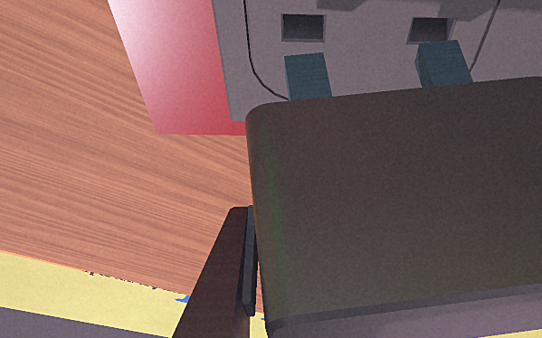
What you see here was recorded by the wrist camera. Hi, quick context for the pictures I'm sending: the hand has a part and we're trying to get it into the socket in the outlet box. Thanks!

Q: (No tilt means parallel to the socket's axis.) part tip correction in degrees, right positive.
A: 7
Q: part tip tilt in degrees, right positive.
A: -7
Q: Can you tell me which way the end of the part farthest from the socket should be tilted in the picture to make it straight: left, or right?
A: Left
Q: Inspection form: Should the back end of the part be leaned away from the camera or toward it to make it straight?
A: The back end should be leaned 5° toward the camera.
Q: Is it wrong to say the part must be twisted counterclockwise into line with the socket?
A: Yes
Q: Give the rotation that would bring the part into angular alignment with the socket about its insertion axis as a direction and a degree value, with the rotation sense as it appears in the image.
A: clockwise 2 deg
